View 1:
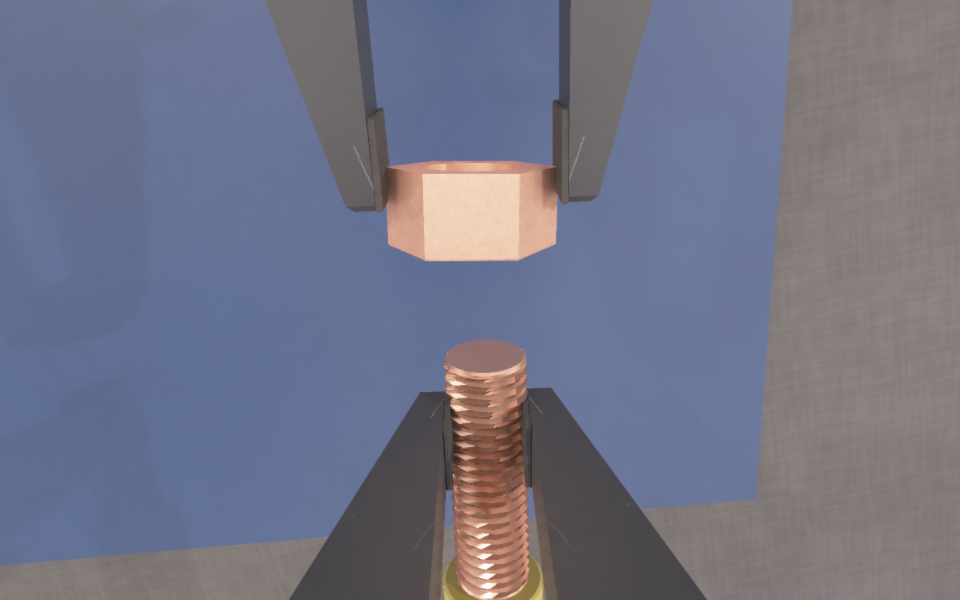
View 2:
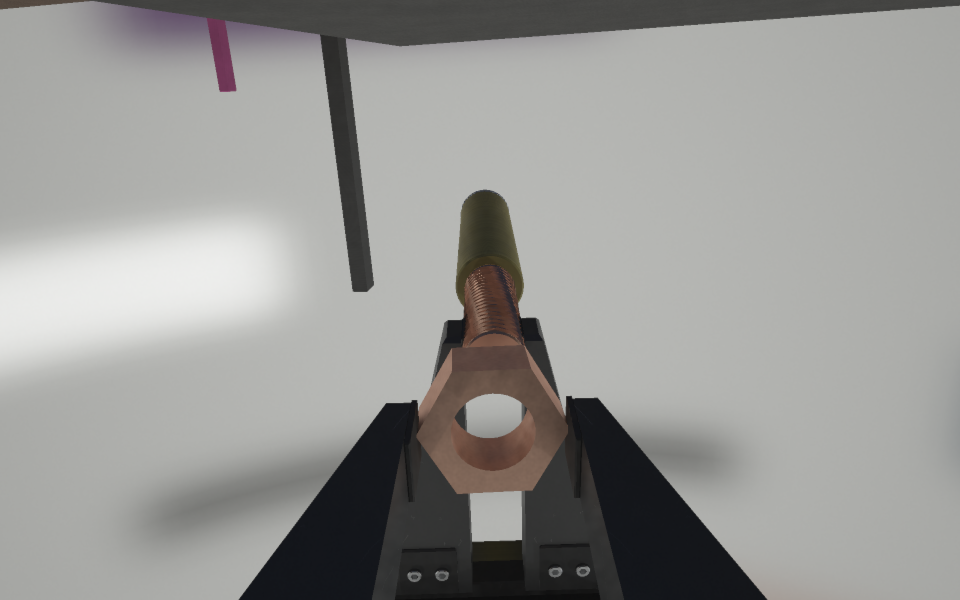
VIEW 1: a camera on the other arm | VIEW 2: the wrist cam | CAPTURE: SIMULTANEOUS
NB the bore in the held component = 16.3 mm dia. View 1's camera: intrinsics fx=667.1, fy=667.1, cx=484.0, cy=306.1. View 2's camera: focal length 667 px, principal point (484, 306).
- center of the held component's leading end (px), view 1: (472, 245)
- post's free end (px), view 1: (485, 355)
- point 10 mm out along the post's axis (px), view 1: (483, 305)
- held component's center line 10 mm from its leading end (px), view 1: (471, 188)
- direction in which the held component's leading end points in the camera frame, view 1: [0.00, 0.96, 0.29]
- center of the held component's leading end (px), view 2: (489, 403)
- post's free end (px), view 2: (494, 361)
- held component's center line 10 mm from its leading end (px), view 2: (492, 424)
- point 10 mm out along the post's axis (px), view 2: (495, 380)
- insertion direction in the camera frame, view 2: [-0.01, -0.36, 0.93]
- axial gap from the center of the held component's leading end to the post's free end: 21.3 mm
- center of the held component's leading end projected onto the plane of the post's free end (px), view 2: (487, 359)
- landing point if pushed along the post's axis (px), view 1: (476, 353)
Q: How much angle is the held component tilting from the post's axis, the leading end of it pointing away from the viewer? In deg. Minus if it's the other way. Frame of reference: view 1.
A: -5
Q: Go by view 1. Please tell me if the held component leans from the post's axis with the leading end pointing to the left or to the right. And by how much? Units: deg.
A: left, 2 deg
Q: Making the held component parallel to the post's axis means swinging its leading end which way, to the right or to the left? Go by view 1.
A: right
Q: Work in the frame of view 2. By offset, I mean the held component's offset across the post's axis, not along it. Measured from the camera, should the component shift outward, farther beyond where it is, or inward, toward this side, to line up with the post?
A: Outward
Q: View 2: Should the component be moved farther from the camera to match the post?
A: Yes
